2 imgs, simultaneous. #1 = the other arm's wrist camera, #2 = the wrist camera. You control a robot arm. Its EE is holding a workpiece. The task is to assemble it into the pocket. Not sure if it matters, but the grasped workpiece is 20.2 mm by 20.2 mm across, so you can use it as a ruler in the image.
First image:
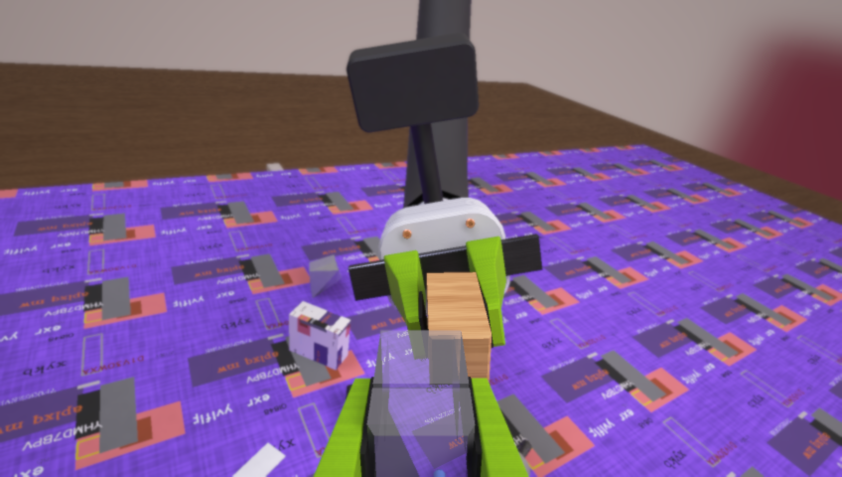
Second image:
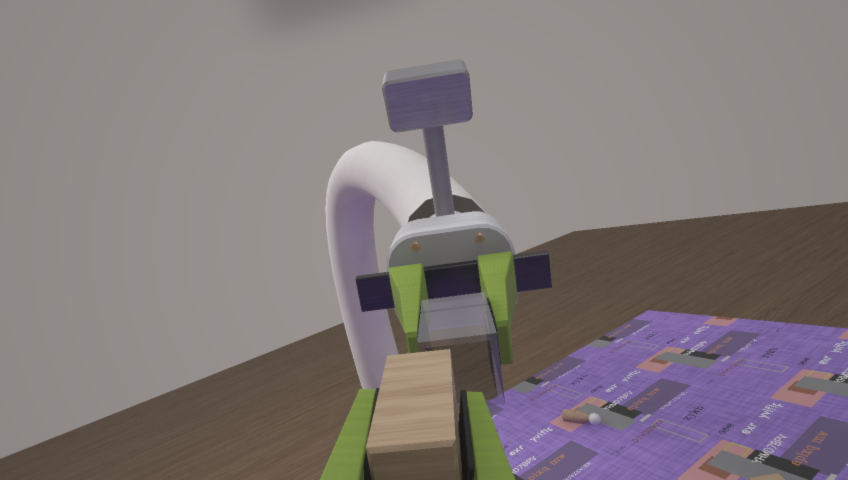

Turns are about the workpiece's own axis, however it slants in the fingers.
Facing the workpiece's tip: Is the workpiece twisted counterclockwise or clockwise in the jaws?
Clockwise
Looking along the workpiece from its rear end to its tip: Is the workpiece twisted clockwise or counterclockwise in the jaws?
Counterclockwise
